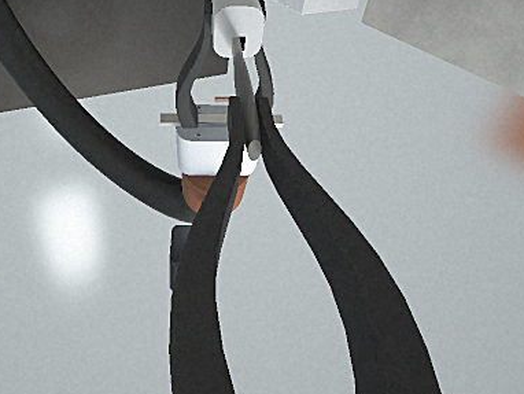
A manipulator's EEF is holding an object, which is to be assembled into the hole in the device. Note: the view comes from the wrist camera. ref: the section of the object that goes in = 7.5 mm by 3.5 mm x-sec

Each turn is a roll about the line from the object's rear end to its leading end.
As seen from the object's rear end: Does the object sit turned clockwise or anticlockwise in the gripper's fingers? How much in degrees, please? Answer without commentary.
2 degrees anticlockwise
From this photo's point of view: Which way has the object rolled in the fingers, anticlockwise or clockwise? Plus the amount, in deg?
2 degrees anticlockwise
